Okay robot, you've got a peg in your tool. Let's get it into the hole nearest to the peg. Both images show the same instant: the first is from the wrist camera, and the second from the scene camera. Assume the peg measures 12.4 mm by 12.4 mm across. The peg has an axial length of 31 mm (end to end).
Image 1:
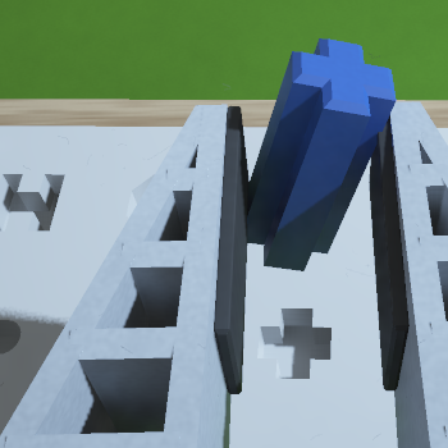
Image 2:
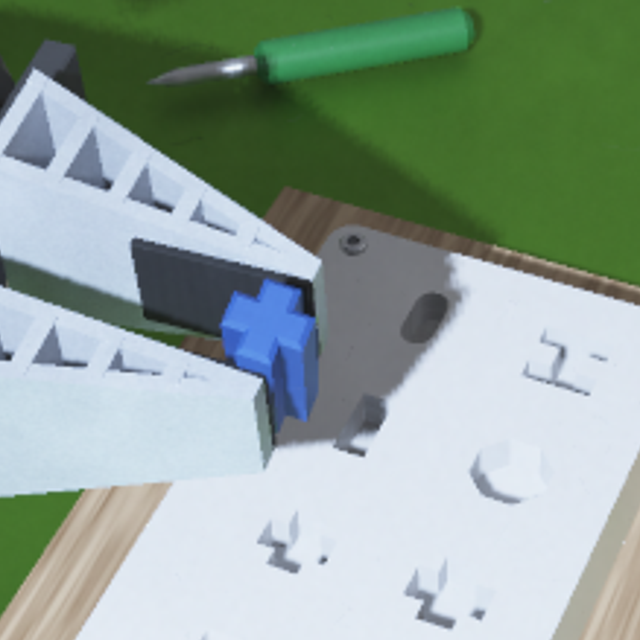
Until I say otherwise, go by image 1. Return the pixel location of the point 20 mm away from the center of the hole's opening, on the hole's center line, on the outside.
[285, 290]
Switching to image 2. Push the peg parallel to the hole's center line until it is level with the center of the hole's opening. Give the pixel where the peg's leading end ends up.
[290, 544]
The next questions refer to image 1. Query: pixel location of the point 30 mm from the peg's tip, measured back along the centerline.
[342, 78]
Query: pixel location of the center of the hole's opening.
[294, 342]
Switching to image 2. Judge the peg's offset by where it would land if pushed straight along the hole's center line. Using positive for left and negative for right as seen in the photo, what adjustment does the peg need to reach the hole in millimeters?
-1.2 mm
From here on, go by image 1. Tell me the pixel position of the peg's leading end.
[282, 235]
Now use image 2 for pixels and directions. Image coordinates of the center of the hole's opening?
[297, 541]
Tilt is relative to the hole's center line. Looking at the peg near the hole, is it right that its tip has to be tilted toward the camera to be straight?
Yes
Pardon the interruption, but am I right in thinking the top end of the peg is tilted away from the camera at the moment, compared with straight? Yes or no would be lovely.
No
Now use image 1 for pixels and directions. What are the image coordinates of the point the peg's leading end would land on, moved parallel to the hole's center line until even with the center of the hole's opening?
[300, 347]
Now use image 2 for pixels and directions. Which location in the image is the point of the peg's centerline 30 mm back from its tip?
[268, 322]
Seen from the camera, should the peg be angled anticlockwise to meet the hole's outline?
No
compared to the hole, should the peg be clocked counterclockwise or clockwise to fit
clockwise
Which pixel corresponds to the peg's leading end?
[275, 395]
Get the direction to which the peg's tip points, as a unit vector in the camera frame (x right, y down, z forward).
[-0.01, 0.33, 0.94]
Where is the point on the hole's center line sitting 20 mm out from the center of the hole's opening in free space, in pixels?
[290, 467]
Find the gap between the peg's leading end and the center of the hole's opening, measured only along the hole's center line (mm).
38.8 mm
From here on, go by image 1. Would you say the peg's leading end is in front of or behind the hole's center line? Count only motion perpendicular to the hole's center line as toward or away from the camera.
in front
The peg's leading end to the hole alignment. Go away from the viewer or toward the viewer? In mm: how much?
away, 1.0 mm
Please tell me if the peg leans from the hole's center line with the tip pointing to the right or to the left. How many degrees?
left, 20°
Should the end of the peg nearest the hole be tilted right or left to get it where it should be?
right
